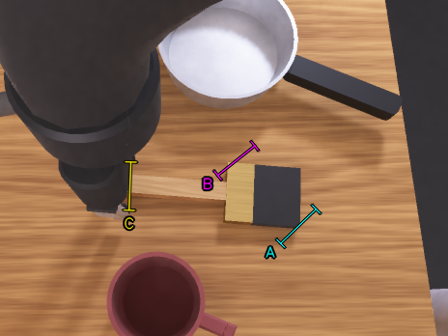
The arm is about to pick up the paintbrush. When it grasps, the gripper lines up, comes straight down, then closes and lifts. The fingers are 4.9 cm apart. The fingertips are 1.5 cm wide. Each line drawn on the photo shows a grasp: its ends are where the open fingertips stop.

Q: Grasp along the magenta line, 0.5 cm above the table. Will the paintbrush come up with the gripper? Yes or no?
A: No
